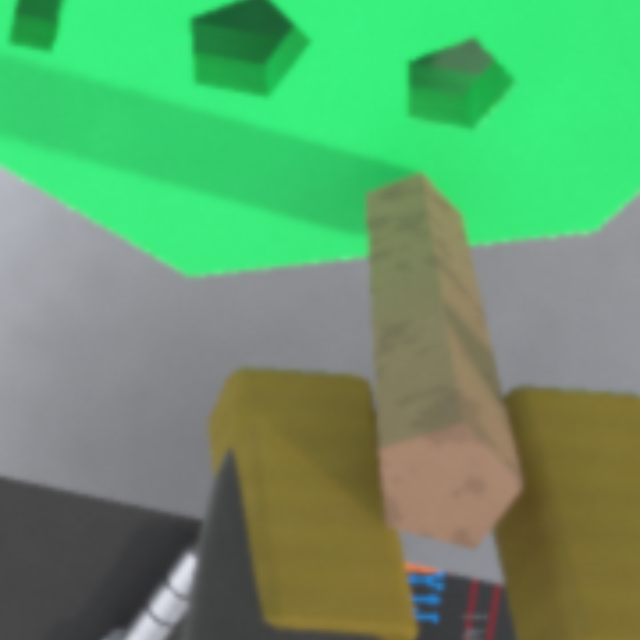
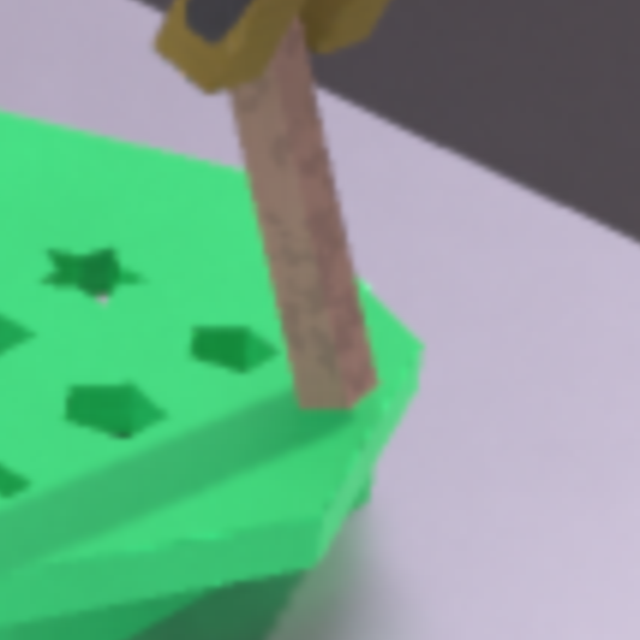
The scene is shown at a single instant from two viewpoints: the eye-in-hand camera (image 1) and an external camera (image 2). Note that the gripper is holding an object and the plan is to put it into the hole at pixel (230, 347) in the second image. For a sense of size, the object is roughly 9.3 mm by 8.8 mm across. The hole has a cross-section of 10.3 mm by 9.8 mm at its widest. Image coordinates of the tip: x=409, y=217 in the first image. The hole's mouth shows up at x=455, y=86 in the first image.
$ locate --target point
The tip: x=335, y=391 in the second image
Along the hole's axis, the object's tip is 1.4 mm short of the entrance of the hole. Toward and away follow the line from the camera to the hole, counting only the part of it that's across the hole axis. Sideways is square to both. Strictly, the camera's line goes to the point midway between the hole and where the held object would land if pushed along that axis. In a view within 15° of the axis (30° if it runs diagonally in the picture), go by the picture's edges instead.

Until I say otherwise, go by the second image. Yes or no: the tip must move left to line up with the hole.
Yes
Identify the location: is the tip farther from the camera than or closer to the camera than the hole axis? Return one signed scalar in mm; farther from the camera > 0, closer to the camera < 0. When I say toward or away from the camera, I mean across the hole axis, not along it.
-8.6
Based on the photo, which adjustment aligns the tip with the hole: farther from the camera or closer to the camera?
Farther
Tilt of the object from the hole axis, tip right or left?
Right
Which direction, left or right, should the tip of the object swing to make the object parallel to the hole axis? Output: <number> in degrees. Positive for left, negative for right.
17
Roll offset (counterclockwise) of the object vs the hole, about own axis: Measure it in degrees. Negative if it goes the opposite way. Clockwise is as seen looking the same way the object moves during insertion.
3
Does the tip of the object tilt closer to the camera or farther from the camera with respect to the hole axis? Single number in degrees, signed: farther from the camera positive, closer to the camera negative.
-1
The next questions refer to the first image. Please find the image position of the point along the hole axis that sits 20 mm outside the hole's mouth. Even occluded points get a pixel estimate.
x=493, y=202
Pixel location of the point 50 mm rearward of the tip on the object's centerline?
x=437, y=432
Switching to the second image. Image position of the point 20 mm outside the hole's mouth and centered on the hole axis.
x=249, y=194
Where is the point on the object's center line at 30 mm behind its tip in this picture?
x=283, y=155
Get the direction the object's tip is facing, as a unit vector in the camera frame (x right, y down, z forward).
[0.25, 0.89, 0.39]
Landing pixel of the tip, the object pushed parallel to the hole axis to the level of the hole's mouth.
x=333, y=401
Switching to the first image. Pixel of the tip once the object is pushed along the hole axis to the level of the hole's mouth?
x=407, y=209
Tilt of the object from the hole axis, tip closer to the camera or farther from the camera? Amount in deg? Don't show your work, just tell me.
Farther, 17°
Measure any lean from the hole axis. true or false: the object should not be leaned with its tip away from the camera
true
